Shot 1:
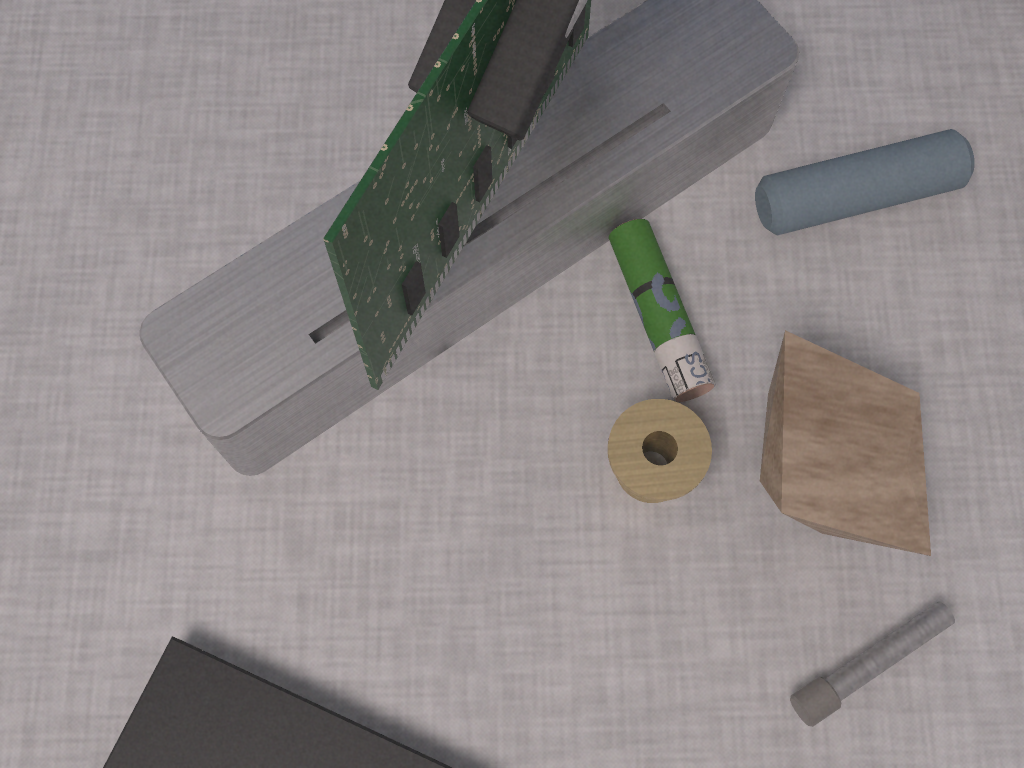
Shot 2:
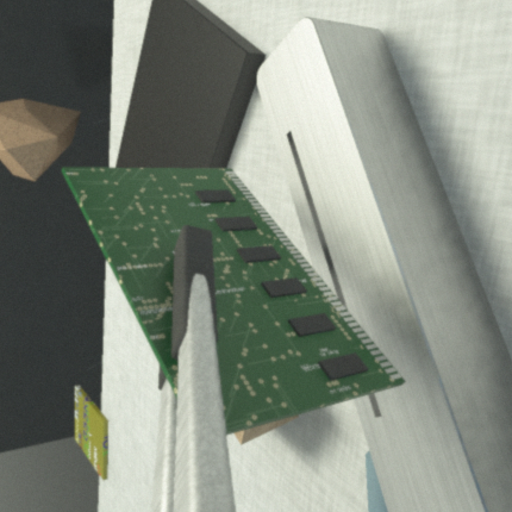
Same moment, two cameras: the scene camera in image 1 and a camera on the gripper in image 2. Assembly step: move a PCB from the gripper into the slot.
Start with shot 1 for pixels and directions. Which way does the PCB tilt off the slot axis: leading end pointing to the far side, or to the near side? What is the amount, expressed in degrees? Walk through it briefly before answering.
Leading end at (485, 202)
50 mm back along its center line: (478, 57)
If it were straight, that would be at (480, 68)
The difference has a component of 11.5 px to the far side
At about 5.05 px/mm, that's 11.5 / 5.05 = 2.3 mm
Its tail end leans asin(2.3 / 50) = 3° that way, so its leading end points to the near side
=> near side, 3°
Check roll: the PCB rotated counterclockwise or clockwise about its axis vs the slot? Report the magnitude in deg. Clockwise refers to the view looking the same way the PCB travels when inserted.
counterclockwise, 27°
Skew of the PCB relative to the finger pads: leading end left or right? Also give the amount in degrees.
right, 1°
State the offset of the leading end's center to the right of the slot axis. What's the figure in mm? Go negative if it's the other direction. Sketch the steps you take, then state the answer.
Leading end at (485, 202), slot at (495, 219)
Gap along the axis ≈ 10.1 mm
Pushed straight in, it lands at (486, 223)
Its miss has a component of 8.8 px left
Scale that way ≈ 4.57 px/mm
Offset = 8.8 / 4.57 = 1.9 mm
=> -1.9
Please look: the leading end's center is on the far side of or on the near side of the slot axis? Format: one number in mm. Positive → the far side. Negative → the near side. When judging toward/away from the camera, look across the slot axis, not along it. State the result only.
-0.9
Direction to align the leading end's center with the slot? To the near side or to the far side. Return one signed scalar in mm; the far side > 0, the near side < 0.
0.9
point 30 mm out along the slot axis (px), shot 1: (493, 151)
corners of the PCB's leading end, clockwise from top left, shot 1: (576, 42), (583, 45), (384, 380), (377, 377)
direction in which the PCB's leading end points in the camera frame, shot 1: [0.01, 0.36, 0.93]
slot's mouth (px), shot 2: (330, 263)
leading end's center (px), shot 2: (303, 259)
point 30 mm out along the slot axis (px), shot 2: (252, 271)
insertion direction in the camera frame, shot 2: [0.87, -0.06, 0.48]
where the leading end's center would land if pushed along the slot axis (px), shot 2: (328, 257)
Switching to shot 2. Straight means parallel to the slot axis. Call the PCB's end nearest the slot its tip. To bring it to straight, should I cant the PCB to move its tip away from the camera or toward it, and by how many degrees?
Tip toward the camera, 3°
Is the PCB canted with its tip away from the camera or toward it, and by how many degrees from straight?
Tip away from the camera, 3°
